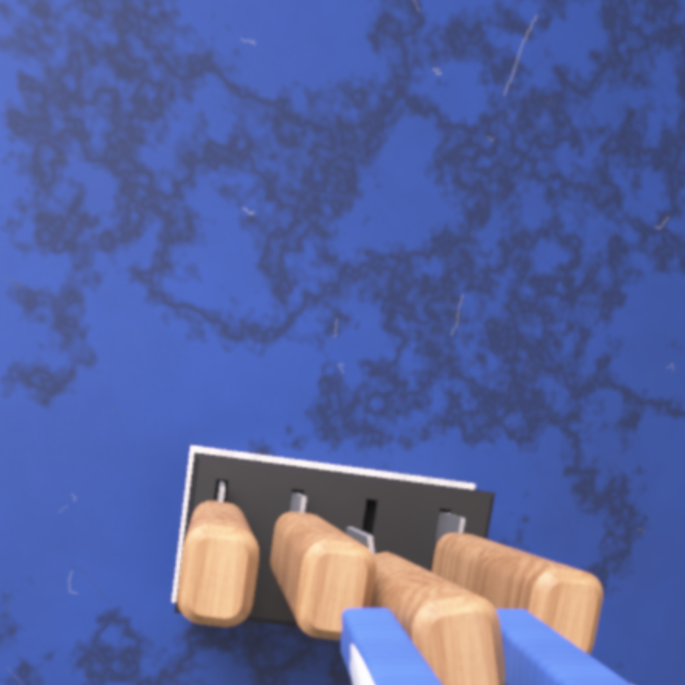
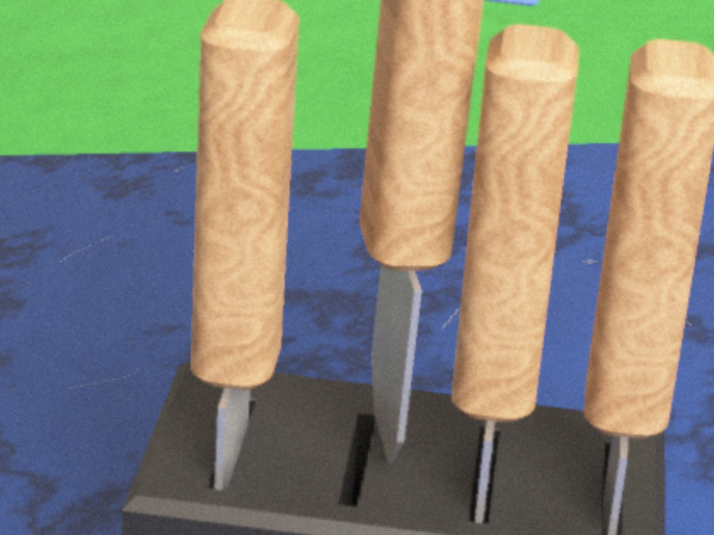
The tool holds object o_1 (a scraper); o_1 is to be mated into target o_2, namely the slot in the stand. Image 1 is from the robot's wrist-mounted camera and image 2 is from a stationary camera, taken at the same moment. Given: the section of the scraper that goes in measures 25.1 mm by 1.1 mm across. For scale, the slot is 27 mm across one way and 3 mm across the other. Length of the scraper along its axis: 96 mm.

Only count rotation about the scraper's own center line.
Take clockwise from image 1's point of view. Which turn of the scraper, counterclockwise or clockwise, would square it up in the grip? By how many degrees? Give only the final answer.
clockwise, 9 degrees
